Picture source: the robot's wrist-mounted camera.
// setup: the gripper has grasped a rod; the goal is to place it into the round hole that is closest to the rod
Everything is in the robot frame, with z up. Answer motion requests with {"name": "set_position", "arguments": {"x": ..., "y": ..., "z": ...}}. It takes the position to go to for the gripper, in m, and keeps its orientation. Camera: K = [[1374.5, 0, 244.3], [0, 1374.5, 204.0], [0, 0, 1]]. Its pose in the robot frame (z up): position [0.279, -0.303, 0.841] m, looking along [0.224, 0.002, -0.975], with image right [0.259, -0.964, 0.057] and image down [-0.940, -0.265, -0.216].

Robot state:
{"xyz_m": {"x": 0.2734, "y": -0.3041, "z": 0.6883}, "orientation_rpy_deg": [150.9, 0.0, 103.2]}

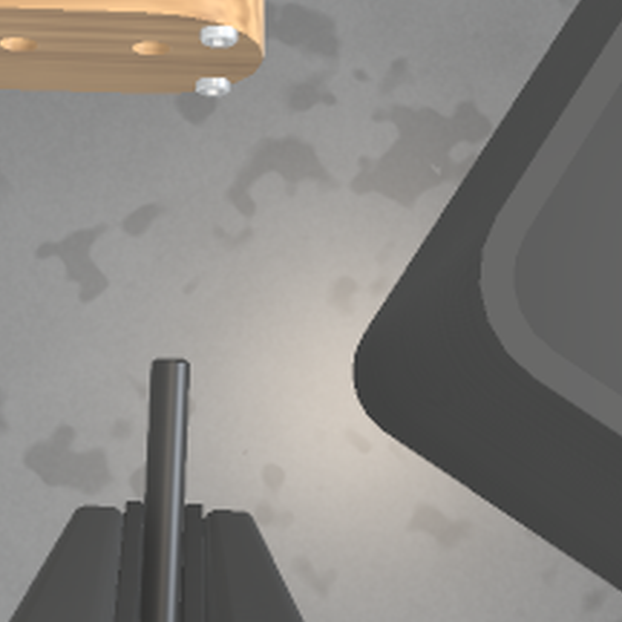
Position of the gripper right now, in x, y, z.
{"x": 0.2734, "y": -0.3041, "z": 0.6883}

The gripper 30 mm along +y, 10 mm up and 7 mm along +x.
{"name": "set_position", "arguments": {"x": 0.2804, "y": -0.2741, "z": 0.6983}}
